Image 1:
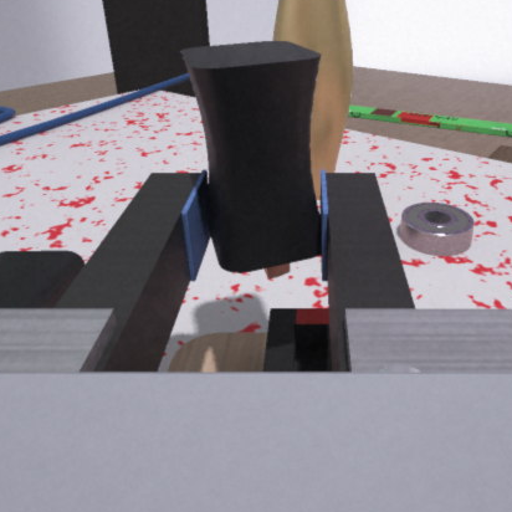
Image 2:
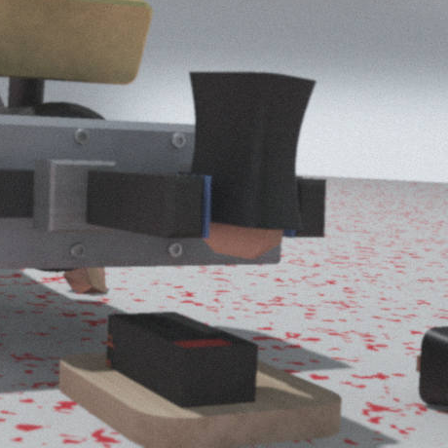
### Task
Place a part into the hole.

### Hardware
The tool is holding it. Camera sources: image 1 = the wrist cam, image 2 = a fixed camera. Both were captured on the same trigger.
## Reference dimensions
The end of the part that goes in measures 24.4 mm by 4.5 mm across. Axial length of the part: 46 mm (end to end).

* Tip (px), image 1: (266, 264)
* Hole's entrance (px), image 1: (311, 366)
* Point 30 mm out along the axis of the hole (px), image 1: (311, 248)
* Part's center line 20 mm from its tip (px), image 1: (258, 181)
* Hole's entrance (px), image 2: (179, 327)
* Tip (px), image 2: (235, 255)
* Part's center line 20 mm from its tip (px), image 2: (242, 177)
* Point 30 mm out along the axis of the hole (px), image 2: (184, 213)
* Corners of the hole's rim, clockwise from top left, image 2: (140, 317), (166, 316), (221, 339), (193, 340)
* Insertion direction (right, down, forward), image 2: [-0.05, 1.00, 0.03]
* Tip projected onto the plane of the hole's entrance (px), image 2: (231, 334)
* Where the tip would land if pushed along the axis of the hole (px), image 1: (269, 336)

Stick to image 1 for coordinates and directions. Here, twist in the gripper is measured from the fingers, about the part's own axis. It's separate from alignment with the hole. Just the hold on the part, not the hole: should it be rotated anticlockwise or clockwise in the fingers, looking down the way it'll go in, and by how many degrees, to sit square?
Clockwise, 18.2°

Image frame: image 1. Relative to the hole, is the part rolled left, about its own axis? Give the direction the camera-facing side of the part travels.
No

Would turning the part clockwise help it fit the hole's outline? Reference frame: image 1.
Yes.

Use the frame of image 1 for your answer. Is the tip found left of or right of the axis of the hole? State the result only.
Left

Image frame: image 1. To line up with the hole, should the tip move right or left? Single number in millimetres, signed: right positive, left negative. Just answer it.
9.3

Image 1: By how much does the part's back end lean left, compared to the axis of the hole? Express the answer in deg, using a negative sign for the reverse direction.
2.7

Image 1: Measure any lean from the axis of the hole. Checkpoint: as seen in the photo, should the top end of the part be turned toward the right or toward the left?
right

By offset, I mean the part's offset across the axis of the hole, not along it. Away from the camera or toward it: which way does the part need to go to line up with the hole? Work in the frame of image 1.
toward

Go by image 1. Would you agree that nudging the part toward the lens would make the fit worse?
No

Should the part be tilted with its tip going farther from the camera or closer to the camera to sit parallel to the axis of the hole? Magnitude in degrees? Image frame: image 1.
0.3° farther

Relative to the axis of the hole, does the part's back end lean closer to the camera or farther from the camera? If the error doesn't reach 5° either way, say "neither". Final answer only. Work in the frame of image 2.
neither
